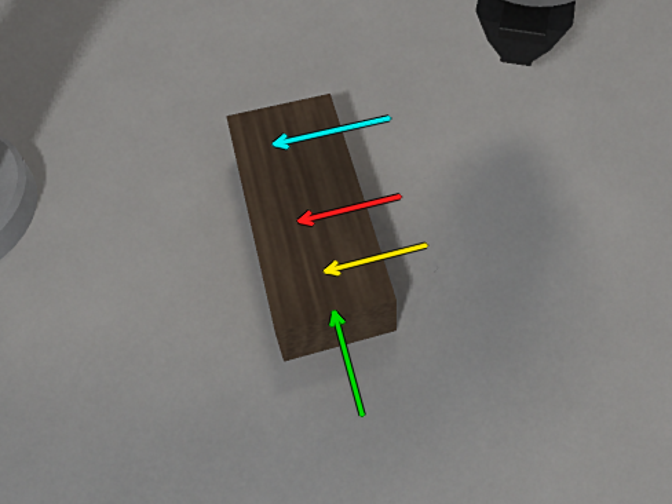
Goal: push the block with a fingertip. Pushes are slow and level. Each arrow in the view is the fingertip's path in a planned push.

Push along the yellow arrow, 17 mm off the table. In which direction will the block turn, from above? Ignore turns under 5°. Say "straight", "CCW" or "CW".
CW
